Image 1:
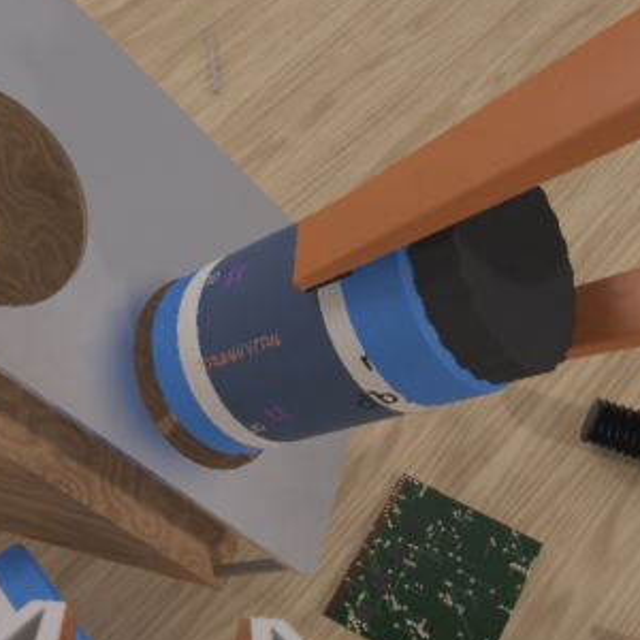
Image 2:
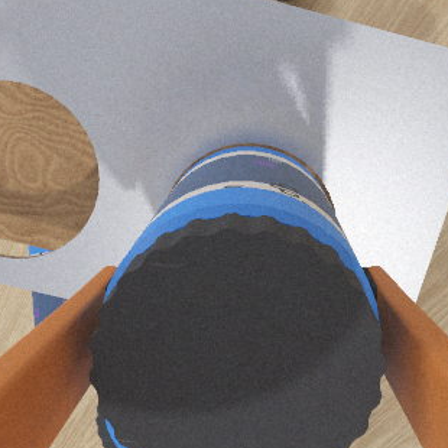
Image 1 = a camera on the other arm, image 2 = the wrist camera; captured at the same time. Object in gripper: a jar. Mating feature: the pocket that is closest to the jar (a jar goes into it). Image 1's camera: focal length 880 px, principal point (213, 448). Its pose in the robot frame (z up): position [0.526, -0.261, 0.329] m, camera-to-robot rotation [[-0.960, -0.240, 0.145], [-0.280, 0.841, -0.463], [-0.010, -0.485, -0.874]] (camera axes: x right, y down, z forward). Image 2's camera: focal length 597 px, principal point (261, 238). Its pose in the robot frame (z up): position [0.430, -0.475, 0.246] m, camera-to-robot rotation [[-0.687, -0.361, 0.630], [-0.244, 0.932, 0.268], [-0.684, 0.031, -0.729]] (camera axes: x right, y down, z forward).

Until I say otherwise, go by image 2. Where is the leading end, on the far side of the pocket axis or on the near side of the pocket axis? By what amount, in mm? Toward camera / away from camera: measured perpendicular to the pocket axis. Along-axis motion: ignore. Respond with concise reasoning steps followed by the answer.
Image 2: leading end at (248, 229), pocket at (249, 231)
Image 1: leading end at (221, 363), pocket at (212, 372)
Let g be the gap along the axis, d the offset away from image 2's camera, and s the offset to the right in image 2
s ≈ -0.4 mm
In image 2 it looks -0.8 mm out along the axis: 0.27 g + 0.96 d = -0.8
In image 1 it looks 3.5 mm out along the axis: 0.71 g - 0.45 d + 0.54 s = 3.5
Solving: g = 4.0 mm, d = -2.0 mm
Answer: near side, 2.0 mm
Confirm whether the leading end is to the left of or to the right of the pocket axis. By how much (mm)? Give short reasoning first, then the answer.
Leading end at (248, 229), pocket at (249, 231)
Gap along the axis ≈ 4.1 mm
Pushed straight in, it lands at (248, 226)
Its miss has a component of 1.1 px left
Scale that way ≈ 2.69 px/mm
Offset = 1.1 / 2.69 = 0.4 mm
Answer: left, 0.4 mm
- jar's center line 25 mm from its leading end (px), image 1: (276, 344)
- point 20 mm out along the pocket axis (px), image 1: (255, 357)
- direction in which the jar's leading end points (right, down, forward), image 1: [-0.67, 0.17, 0.72]
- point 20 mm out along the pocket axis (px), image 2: (248, 246)
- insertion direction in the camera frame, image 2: [0.00, -0.28, 0.96]
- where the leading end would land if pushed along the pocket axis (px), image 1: (212, 366)
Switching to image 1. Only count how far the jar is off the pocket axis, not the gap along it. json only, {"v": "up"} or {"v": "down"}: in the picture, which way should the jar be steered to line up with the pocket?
{"v": "down"}
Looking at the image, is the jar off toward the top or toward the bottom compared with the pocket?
It's off toward the top of the image.
